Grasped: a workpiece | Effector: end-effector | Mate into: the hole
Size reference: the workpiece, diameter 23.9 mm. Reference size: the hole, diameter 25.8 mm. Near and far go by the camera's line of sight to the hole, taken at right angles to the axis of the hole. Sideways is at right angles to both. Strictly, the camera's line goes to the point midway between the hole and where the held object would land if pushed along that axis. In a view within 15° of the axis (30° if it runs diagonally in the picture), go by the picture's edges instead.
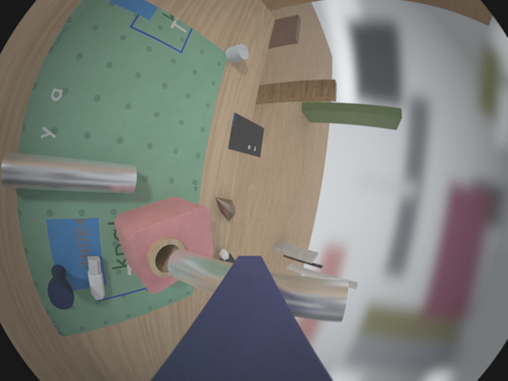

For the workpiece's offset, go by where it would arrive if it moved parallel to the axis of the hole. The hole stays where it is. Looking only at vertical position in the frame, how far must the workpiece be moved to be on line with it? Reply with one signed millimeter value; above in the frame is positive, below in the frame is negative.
-2 mm
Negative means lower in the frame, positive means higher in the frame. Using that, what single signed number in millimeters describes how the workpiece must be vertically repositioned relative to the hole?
-2 mm
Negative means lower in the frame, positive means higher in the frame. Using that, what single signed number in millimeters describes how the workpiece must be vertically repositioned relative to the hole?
-2 mm
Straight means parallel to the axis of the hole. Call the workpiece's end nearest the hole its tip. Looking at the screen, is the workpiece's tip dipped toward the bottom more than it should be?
Yes
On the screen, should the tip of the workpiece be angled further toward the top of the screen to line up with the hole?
Yes
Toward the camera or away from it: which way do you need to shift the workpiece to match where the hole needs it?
Toward
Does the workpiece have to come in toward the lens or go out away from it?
in
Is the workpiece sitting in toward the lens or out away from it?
out
